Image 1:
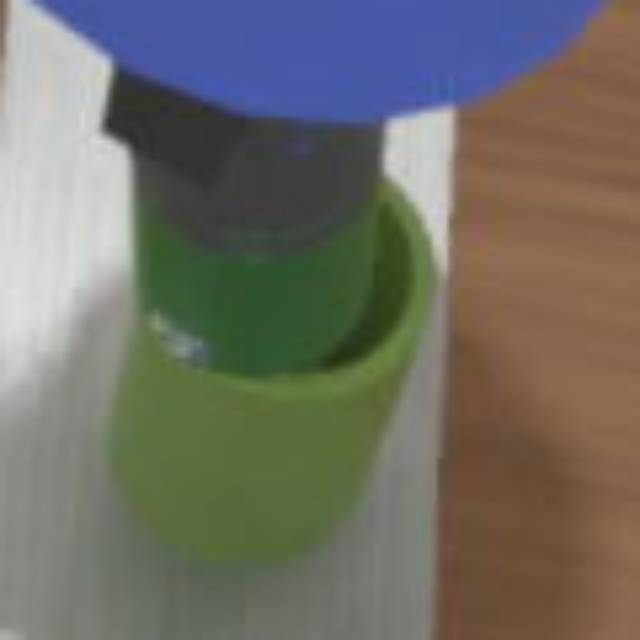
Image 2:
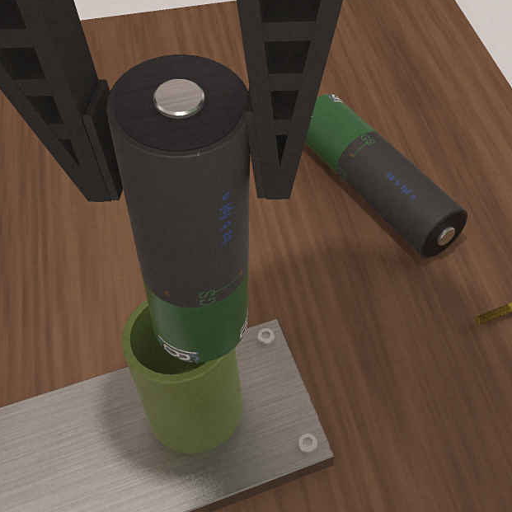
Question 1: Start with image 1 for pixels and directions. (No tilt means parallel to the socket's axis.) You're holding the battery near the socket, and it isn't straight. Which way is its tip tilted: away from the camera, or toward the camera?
away
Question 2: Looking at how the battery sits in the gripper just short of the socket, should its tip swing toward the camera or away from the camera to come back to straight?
Its tip should swing 3° toward the camera.
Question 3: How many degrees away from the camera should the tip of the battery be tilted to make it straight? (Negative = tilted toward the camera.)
-3°
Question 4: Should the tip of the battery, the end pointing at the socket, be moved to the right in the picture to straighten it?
No
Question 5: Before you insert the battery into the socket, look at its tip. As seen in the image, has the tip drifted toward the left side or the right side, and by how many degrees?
The right side, 5 degrees
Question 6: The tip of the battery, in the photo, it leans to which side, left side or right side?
right
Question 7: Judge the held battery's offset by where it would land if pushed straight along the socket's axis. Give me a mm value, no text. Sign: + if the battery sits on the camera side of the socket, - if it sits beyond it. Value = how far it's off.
6.4
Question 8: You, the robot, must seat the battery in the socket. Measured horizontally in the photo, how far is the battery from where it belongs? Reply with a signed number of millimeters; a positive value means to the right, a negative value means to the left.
-3.4 mm
